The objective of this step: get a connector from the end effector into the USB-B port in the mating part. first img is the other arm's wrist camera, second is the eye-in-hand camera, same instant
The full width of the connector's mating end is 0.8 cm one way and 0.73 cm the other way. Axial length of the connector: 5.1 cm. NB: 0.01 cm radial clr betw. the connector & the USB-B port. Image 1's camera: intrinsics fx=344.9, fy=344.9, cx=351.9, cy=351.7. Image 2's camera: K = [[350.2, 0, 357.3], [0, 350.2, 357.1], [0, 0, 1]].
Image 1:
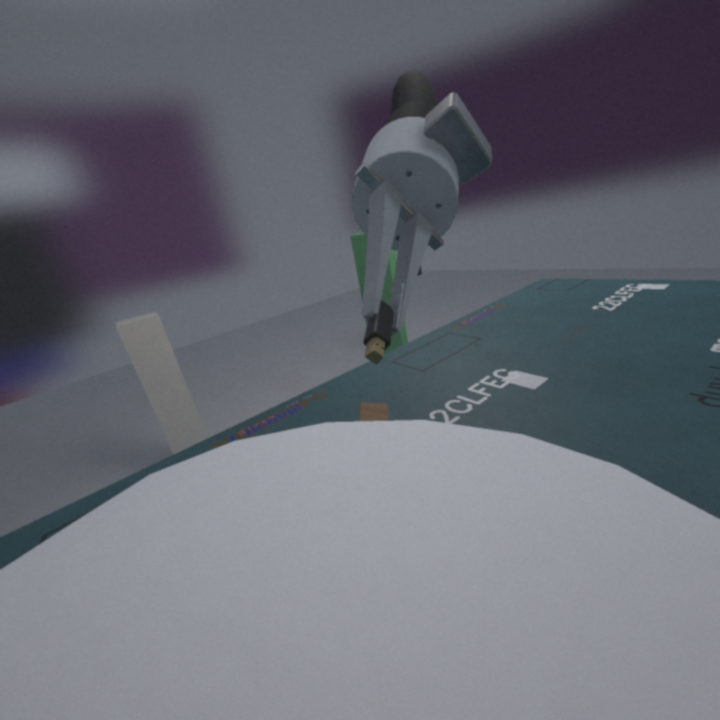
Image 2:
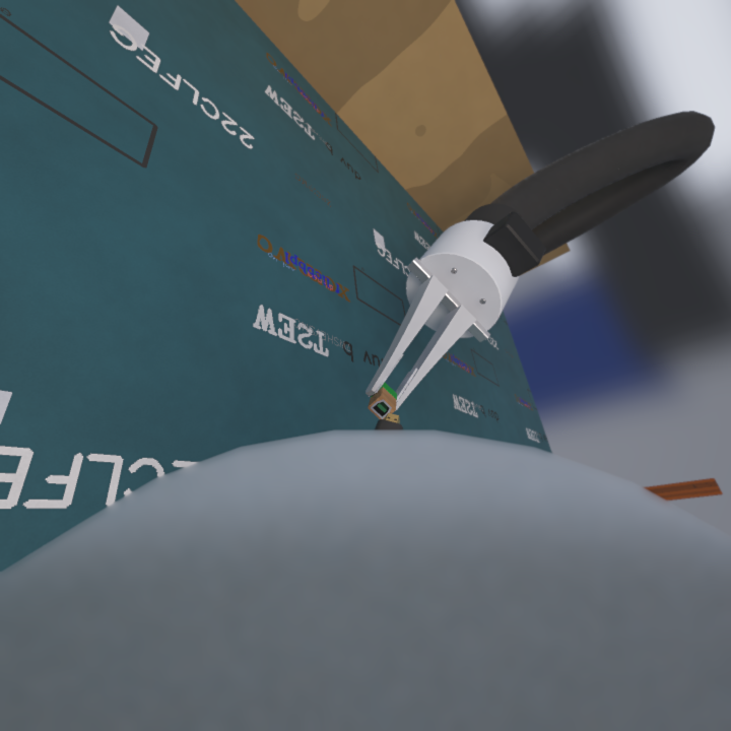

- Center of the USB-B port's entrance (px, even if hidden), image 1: (373, 411)
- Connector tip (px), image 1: (374, 357)
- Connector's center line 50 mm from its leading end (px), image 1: (382, 308)
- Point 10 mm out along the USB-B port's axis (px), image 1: (373, 395)
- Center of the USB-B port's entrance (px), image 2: (381, 408)
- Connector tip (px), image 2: (392, 420)
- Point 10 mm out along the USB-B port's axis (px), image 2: (380, 416)
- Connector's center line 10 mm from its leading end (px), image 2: (389, 429)
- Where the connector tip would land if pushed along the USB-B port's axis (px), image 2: (394, 398)
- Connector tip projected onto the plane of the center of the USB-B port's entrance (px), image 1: (373, 396)

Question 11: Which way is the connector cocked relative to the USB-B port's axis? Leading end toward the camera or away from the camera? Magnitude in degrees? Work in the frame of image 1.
Toward, 2.5°

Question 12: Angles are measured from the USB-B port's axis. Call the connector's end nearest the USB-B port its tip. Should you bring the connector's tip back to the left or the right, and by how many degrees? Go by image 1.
The right, 4.8°

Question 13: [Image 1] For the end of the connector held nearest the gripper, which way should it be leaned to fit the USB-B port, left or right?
left

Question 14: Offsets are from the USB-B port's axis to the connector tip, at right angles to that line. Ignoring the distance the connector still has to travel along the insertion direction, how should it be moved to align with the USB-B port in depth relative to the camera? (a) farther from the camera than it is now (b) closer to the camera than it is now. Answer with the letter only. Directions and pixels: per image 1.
a

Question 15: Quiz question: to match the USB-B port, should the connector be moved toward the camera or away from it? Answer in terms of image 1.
Away from it

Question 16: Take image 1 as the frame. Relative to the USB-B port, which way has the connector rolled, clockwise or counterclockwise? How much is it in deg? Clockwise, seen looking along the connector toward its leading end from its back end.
Counterclockwise, 33.9°

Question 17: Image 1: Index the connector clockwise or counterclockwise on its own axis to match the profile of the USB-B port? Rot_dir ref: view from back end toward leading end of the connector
Clockwise
